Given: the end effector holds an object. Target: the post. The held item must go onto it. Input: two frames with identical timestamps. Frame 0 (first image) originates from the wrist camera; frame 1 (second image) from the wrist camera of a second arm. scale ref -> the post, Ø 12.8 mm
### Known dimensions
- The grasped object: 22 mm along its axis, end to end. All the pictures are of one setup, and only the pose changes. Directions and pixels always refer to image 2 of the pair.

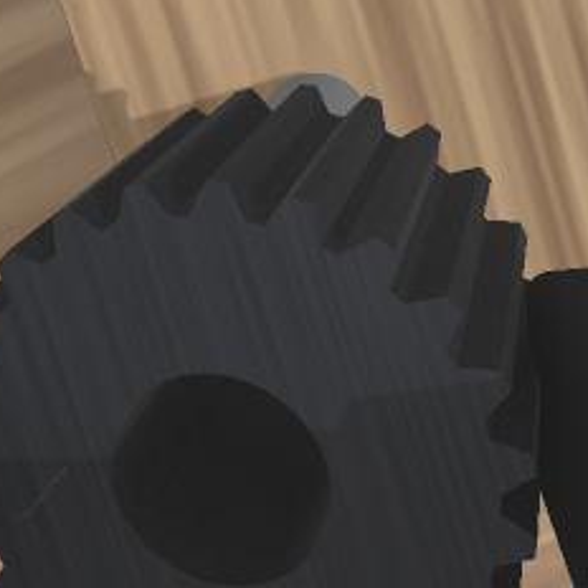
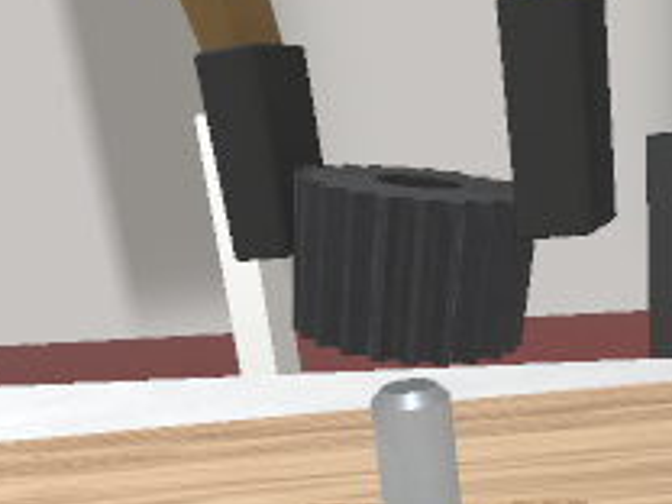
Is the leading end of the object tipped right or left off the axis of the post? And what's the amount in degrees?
left, 10°
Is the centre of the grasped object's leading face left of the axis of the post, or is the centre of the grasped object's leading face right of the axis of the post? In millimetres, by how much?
right, 0.8 mm
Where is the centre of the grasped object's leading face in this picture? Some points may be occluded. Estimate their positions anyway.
[407, 329]

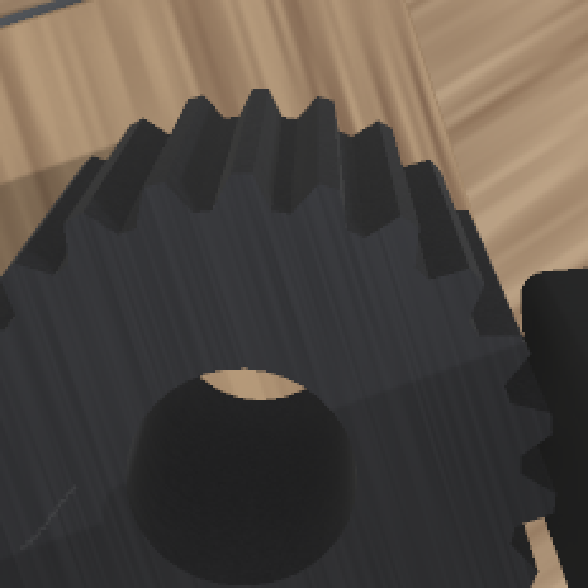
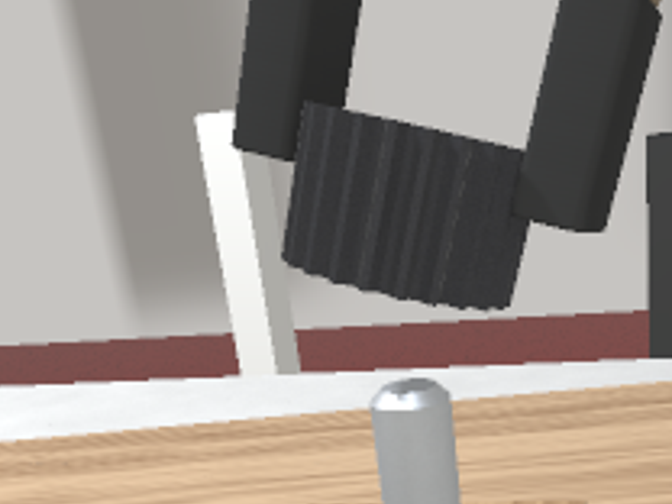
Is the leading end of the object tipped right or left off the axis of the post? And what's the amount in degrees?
left, 18°
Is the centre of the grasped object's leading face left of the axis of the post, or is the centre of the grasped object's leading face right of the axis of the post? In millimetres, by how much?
right, 0.1 mm
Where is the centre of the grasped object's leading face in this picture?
[397, 279]

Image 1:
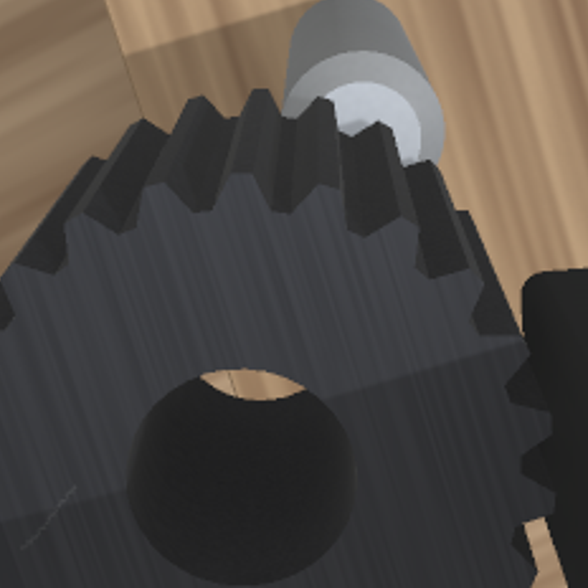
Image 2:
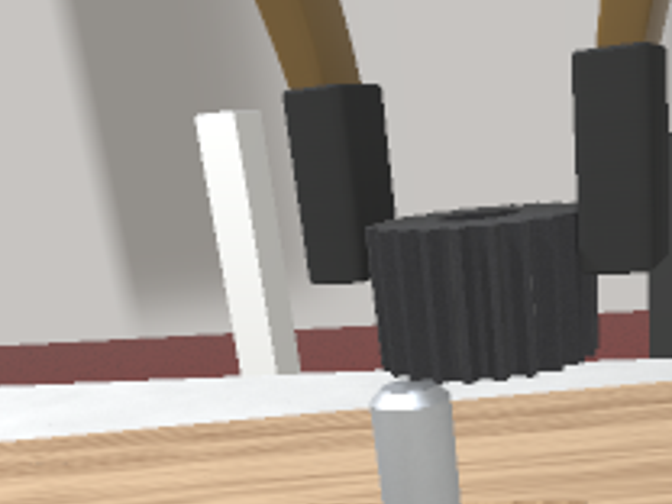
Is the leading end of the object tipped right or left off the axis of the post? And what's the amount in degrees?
0°
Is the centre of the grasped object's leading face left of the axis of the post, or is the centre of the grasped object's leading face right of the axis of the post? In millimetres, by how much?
right, 13.4 mm
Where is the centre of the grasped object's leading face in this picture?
[489, 354]

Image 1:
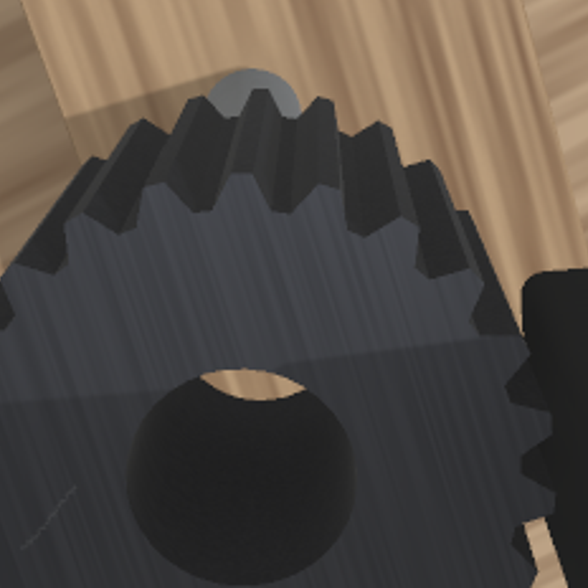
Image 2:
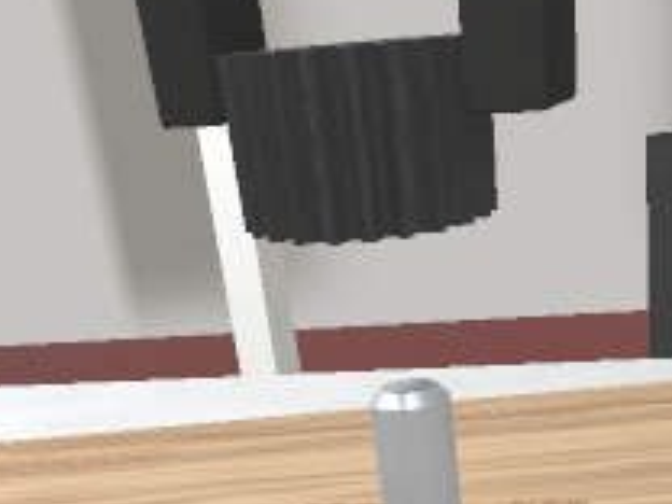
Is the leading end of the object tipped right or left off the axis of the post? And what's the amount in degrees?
left, 1°
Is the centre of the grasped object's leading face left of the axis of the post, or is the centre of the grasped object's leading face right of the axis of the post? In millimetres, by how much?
left, 2.5 mm
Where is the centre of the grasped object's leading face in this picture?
[372, 215]

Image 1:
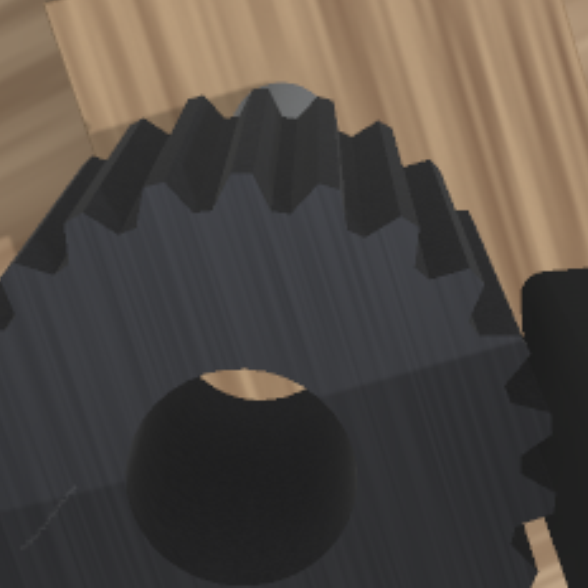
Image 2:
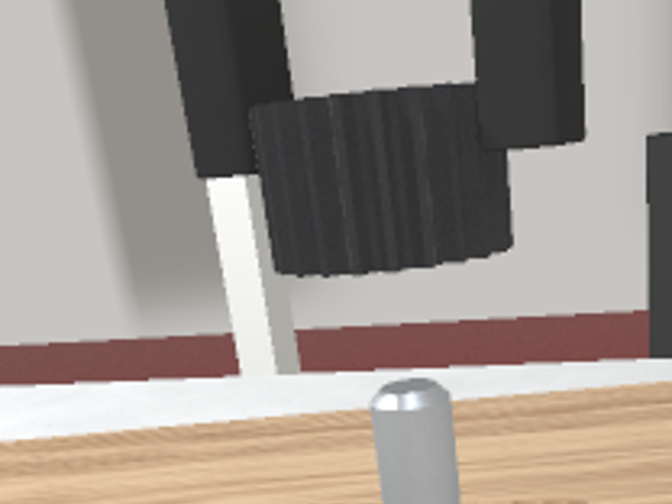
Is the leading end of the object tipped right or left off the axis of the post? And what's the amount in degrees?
0°
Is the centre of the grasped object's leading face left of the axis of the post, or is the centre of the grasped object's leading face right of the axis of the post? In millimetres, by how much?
0.0 mm
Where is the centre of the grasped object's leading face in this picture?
[394, 256]

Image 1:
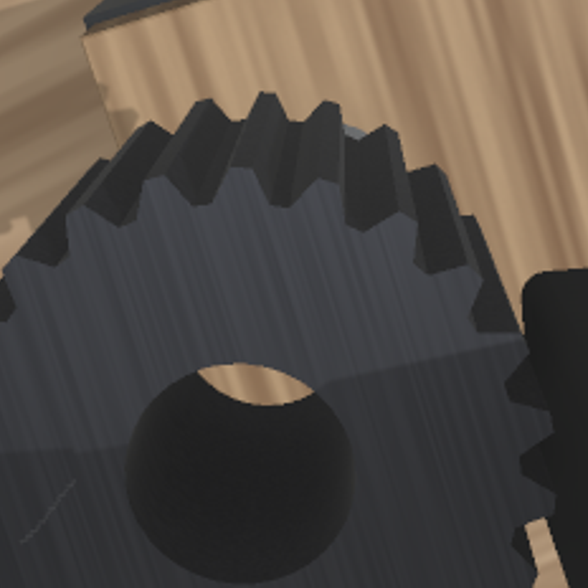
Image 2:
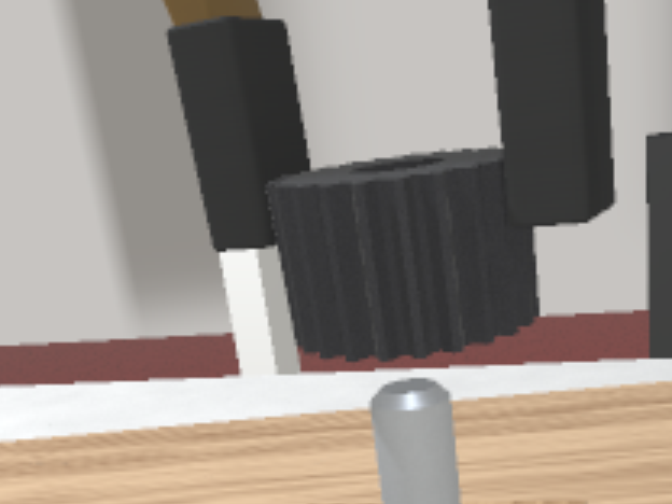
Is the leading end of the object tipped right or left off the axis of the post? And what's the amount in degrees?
right, 1°
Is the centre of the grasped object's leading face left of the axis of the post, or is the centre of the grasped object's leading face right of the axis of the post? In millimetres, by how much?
right, 2.3 mm
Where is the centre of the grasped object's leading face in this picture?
[417, 324]
